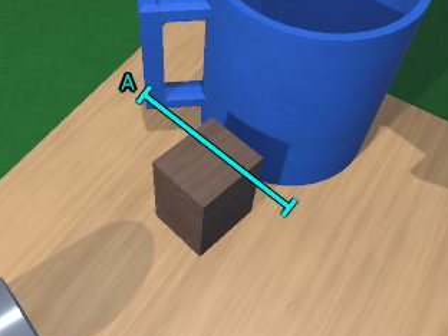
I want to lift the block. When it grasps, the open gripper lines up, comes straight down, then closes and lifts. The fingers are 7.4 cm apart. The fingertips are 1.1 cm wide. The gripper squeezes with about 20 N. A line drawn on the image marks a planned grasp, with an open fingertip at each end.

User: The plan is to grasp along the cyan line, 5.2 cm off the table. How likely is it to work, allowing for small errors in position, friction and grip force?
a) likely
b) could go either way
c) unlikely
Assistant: c
